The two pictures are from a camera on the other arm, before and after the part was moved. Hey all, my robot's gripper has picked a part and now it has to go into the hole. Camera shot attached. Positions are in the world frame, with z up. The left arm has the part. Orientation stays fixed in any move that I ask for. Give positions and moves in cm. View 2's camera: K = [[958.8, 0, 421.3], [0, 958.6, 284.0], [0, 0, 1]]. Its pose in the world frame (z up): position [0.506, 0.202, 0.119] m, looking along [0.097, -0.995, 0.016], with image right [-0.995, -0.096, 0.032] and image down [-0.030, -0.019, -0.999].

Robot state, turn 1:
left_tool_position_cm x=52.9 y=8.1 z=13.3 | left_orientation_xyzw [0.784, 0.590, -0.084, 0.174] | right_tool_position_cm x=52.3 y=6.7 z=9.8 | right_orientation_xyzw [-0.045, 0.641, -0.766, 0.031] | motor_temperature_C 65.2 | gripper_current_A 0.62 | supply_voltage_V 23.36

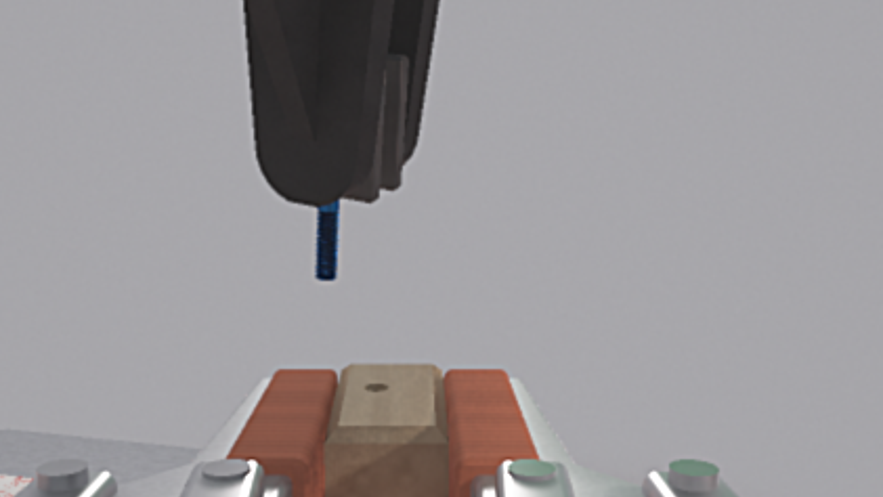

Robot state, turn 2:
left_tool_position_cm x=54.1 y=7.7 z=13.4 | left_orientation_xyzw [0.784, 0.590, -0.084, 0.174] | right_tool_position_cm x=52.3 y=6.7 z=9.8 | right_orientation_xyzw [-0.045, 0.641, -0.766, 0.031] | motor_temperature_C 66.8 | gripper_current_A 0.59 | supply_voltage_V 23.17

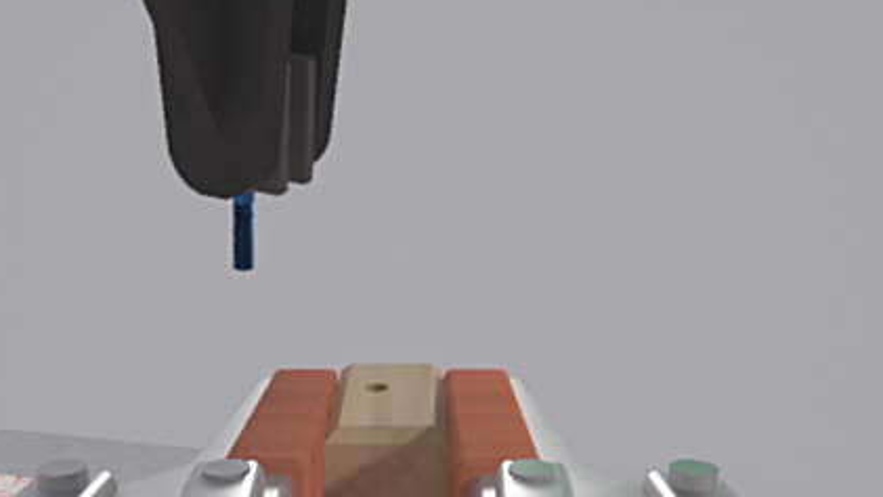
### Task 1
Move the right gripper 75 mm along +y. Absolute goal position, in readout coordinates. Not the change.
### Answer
x=52.3 y=14.2 z=9.8

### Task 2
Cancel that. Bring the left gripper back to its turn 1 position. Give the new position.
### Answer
x=52.9 y=8.1 z=13.3
